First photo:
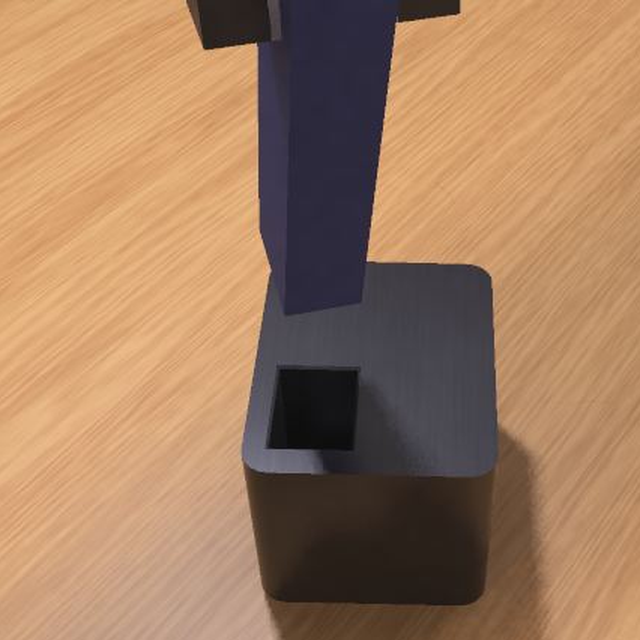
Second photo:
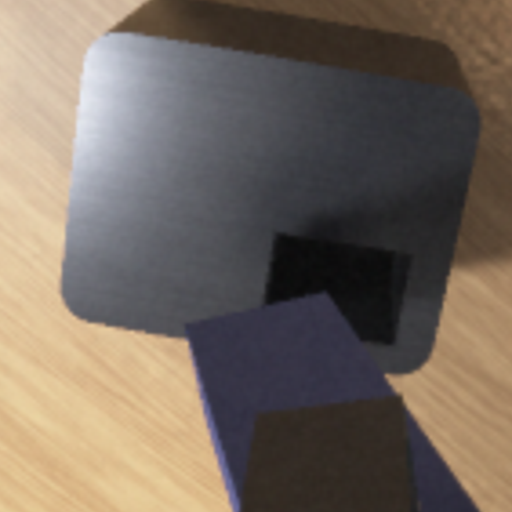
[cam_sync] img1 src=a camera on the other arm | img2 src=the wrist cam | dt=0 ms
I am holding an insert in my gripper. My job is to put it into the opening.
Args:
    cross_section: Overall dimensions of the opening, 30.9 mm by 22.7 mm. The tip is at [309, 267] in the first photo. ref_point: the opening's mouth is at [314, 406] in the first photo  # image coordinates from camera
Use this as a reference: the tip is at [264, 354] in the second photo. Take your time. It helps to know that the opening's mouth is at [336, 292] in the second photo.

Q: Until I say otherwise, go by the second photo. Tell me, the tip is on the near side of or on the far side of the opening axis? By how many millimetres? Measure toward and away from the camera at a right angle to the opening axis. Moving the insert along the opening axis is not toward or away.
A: 0 mm

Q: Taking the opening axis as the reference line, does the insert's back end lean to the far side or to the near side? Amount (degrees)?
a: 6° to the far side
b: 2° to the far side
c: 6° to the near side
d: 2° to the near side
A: c

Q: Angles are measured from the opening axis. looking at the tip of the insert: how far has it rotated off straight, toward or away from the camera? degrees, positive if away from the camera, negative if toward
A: +6°

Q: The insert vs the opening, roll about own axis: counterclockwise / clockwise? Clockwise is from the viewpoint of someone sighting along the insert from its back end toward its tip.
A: Counterclockwise

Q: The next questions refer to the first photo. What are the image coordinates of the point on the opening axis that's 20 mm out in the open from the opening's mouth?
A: [310, 354]

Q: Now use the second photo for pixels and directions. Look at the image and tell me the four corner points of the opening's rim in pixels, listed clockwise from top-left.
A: [277, 234], [412, 257], [393, 347], [262, 325]

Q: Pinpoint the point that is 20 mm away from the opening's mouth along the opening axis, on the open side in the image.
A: [334, 327]

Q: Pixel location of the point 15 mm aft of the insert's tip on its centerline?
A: [277, 382]

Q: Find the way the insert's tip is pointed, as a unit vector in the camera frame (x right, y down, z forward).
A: [-0.23, -0.21, 0.95]

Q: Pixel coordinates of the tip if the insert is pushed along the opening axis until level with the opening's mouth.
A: [277, 282]

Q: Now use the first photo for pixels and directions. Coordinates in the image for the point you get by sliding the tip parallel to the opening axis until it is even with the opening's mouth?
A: [317, 372]
